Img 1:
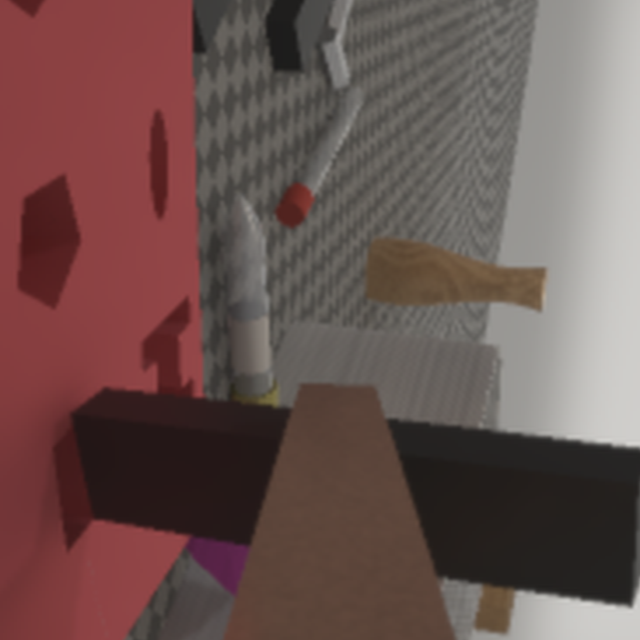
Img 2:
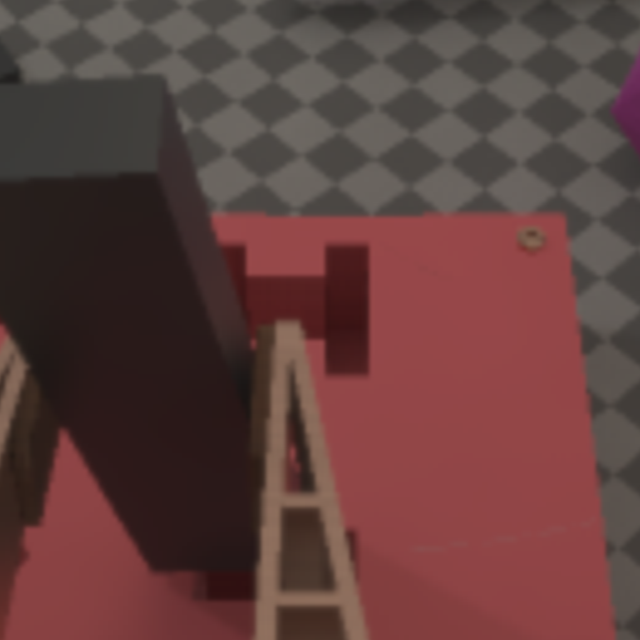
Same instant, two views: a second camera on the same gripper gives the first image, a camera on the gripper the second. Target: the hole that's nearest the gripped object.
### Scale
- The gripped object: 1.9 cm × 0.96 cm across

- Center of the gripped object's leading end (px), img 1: (98, 453)
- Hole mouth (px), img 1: (74, 485)
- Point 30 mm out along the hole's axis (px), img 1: (247, 514)
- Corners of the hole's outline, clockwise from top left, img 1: (82, 415), (93, 519), (66, 554), (52, 447)
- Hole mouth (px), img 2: (275, 564)
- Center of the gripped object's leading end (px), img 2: (228, 535)
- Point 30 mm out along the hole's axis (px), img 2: (266, 432)
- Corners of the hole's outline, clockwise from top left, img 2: (197, 526), (357, 528), (357, 601), (192, 599)
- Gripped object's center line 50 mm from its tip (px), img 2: (140, 346)
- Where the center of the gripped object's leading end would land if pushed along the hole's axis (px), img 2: (230, 552)
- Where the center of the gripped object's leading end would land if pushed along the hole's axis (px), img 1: (75, 449)
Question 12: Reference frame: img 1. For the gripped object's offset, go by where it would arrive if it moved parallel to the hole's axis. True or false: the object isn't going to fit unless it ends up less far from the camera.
False
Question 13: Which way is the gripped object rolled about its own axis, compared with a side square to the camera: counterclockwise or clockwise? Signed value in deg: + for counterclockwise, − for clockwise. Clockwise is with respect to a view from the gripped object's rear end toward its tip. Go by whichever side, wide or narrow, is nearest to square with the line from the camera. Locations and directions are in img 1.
32.5
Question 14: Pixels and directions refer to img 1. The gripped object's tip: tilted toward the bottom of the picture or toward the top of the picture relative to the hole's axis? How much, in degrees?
Down, 0.6°
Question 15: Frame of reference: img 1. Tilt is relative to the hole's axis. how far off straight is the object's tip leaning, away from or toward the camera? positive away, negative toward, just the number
+10.7°
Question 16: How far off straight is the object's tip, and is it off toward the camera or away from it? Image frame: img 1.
10.7°, away from the camera
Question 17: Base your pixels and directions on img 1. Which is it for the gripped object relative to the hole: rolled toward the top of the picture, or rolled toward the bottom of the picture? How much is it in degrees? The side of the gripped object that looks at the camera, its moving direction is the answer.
0.0°
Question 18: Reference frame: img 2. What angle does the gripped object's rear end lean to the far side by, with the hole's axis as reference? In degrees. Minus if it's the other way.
-7.8
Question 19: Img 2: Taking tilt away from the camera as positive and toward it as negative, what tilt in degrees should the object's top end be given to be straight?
+7.8°
